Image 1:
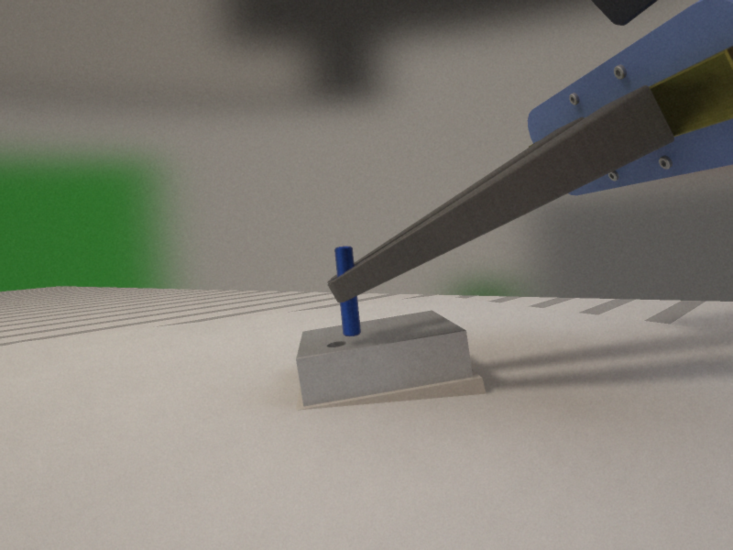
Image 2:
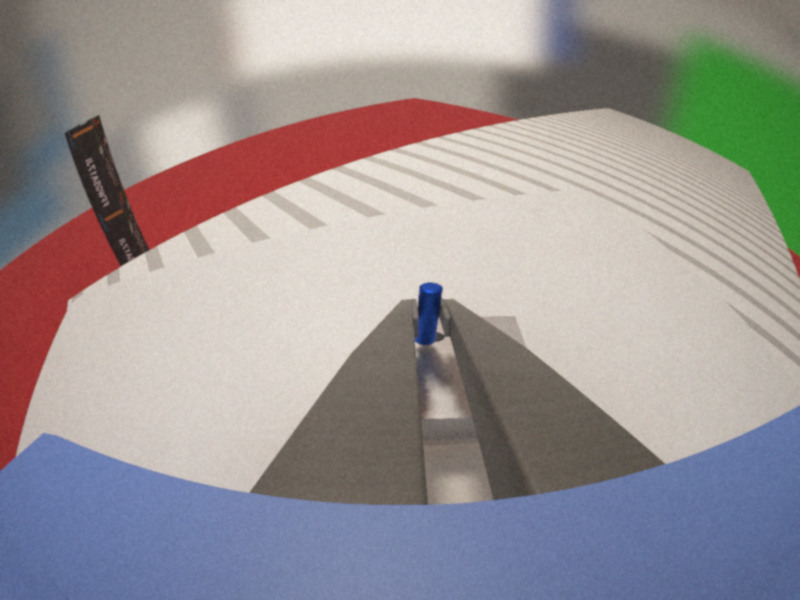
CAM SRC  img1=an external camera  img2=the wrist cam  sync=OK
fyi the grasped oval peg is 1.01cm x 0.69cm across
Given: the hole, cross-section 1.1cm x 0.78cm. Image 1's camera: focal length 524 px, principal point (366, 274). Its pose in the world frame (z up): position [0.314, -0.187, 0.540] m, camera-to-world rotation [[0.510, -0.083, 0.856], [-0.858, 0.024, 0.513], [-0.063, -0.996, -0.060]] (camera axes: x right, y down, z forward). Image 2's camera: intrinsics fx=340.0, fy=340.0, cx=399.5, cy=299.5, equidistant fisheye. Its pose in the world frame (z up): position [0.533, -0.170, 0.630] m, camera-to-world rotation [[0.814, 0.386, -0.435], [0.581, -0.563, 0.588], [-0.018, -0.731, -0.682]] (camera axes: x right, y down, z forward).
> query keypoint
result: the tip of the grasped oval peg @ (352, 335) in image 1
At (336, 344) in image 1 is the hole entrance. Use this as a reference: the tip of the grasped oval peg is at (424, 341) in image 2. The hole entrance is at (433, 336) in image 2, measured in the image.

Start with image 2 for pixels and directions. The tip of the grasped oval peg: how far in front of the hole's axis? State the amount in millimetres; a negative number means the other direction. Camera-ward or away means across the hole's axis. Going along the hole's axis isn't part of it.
6.8

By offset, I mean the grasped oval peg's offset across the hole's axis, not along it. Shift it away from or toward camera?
Away

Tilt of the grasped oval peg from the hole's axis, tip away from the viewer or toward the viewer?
away

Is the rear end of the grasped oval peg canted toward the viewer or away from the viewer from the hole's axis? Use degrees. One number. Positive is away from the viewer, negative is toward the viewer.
-3

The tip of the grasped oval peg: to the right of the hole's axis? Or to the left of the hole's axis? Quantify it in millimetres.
left, 4.3 mm

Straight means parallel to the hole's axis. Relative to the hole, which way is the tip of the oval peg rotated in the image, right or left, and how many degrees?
Left, 3 degrees

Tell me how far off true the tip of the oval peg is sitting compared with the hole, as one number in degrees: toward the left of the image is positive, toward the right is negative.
3°
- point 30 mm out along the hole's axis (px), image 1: (324, 267)
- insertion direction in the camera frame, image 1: [0.15, 0.99, 0.07]
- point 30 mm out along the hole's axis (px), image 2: (436, 288)
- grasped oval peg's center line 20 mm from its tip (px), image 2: (428, 310)
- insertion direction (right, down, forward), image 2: [0.02, 0.79, 0.61]
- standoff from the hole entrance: 3.5 mm
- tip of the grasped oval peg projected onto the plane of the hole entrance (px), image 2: (424, 346)
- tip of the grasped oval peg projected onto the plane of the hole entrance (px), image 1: (353, 343)
